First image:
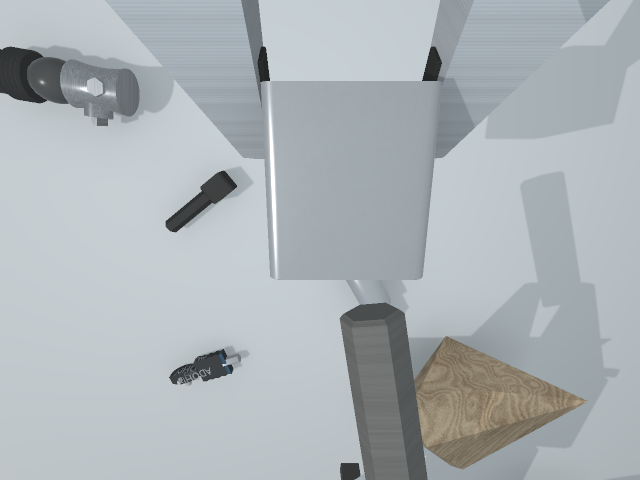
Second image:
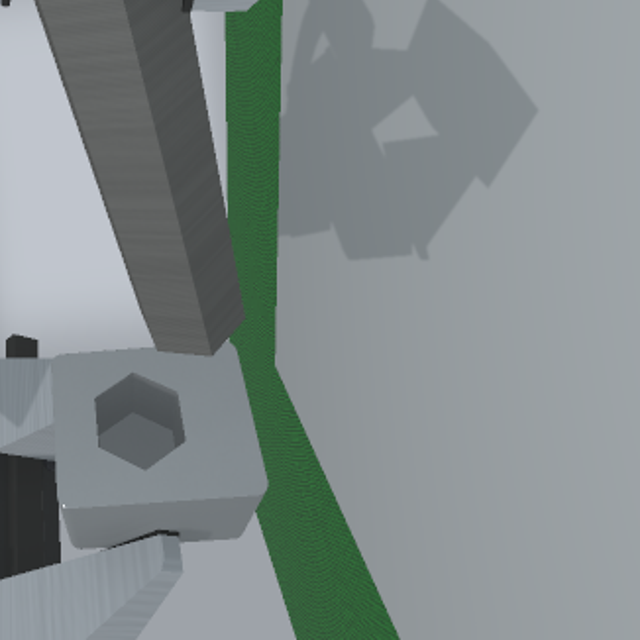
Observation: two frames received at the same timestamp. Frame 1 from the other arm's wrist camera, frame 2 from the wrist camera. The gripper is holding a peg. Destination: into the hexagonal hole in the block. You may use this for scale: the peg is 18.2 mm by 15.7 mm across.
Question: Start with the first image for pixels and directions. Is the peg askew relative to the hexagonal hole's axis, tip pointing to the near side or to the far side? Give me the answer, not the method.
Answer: Far side

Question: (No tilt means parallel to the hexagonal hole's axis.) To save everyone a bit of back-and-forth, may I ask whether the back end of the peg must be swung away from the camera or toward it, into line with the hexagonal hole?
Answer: Away

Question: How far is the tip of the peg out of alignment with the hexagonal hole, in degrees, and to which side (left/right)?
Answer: 11 degrees, left

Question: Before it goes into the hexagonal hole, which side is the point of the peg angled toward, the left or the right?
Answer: It's angled toward the left.

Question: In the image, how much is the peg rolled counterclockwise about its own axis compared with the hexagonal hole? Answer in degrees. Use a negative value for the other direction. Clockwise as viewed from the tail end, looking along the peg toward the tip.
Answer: 12

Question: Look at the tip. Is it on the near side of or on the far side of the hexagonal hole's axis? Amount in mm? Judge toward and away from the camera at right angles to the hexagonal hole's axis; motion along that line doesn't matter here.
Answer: 11.2 mm to the far side
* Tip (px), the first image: [370, 311]
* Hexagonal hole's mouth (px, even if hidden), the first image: [342, 250]
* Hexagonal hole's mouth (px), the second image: [138, 419]
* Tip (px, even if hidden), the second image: [192, 318]
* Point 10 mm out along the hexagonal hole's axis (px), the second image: [139, 398]
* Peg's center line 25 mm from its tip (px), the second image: [166, 220]
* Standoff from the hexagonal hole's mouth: 21.6 mm
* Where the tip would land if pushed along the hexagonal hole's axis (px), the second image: [184, 370]
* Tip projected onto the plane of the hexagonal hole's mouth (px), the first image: [374, 237]

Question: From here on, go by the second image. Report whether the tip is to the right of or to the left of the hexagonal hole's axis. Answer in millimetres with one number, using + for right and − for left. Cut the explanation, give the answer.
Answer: 7.8

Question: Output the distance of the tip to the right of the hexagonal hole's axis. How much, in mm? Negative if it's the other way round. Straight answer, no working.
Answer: 7.8

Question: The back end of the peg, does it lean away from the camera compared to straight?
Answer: Yes
